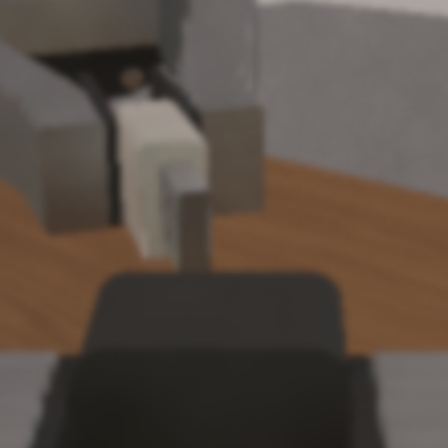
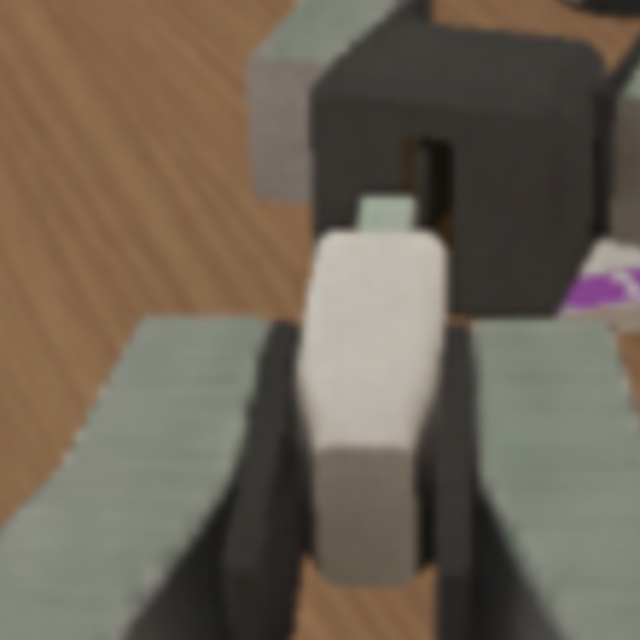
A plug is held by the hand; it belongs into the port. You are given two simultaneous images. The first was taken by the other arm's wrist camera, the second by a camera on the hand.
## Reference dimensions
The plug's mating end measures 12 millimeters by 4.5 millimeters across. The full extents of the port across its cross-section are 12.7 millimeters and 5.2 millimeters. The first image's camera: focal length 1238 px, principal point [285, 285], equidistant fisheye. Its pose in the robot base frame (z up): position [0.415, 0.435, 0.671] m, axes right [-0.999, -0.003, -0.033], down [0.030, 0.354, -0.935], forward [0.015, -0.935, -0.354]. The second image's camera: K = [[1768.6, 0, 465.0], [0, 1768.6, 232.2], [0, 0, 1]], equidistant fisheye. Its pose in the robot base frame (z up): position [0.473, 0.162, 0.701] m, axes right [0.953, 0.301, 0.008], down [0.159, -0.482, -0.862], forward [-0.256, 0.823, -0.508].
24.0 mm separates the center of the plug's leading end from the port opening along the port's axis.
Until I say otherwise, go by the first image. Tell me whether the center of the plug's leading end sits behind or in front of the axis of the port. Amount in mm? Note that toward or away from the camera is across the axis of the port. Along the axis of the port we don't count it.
4.2 mm in front
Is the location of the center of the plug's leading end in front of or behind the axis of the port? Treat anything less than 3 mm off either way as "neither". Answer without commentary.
in front
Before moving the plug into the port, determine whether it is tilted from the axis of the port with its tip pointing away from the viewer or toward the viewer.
toward
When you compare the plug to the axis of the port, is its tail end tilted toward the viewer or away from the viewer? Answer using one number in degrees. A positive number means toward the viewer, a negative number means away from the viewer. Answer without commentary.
-4
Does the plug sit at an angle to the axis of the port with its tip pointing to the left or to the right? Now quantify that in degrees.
17 degrees right
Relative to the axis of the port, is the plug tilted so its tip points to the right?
yes
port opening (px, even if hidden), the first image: [223, 357]
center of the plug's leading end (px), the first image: [195, 233]
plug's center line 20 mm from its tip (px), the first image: [163, 183]
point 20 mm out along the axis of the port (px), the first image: [230, 280]
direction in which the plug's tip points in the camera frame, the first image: [0.29, 0.40, -0.87]
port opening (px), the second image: [427, 197]
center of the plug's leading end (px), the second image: [389, 259]
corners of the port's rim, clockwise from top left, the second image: [401, 134], [452, 140], [452, 258], [403, 251]
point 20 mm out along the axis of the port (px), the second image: [356, 282]
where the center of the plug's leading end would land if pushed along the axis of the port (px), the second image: [472, 157]
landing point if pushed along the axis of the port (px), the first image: [180, 319]
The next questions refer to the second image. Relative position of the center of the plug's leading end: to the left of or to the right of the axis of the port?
right
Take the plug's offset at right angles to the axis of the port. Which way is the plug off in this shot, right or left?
It's off to the right.
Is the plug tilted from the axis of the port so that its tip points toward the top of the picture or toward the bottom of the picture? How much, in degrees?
1 degree up
